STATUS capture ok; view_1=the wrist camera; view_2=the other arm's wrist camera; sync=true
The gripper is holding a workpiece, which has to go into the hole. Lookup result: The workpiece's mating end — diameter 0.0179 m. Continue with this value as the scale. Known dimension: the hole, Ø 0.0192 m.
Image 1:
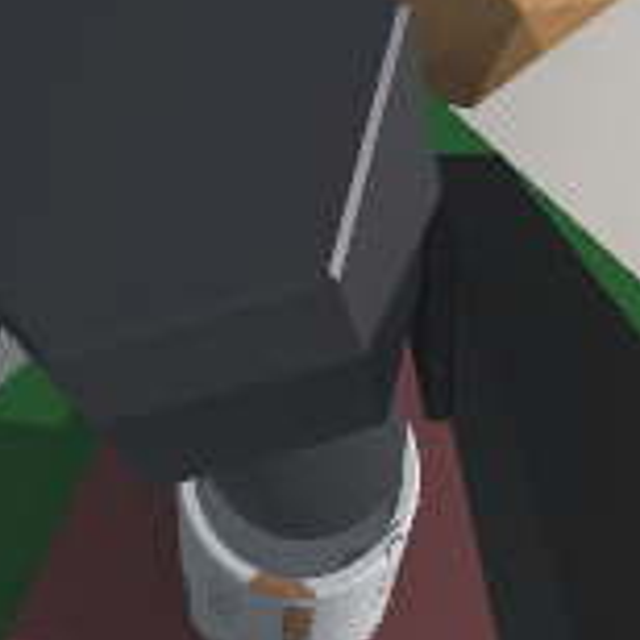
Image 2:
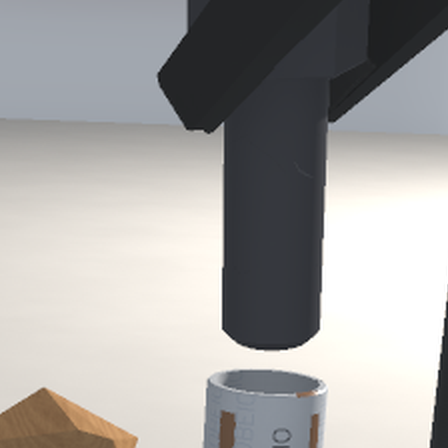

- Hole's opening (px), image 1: (297, 467)
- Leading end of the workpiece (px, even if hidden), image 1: (307, 436)
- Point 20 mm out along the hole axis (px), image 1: (306, 397)
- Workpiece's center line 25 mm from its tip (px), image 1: (269, 359)
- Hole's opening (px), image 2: (267, 381)
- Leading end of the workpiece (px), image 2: (270, 337)
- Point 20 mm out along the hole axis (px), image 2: (274, 274)
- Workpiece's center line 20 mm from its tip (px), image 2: (273, 232)
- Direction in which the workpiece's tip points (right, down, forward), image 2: [0.04, 0.91, 0.41]
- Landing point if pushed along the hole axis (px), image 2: (267, 380)
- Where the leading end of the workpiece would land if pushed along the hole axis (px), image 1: (303, 463)
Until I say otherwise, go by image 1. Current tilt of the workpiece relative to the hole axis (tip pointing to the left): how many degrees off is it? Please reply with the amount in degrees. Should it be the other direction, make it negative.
-8.3
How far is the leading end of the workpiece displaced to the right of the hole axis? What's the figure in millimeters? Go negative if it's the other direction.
0.5
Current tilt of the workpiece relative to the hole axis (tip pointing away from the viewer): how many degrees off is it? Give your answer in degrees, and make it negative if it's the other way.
4.8
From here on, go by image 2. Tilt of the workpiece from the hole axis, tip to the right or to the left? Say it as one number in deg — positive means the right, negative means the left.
2.3
